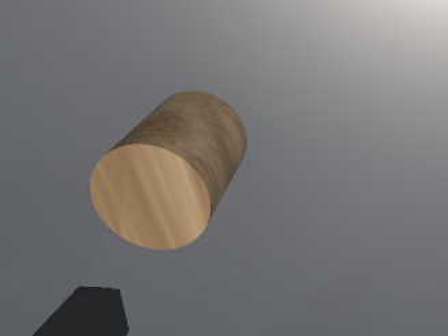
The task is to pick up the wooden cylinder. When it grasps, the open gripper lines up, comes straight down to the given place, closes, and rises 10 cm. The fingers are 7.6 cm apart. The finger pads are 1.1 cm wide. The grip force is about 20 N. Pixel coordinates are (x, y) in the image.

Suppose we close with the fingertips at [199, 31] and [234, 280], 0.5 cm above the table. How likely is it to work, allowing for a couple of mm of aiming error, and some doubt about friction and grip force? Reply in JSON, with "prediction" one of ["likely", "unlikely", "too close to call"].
{"prediction": "likely"}
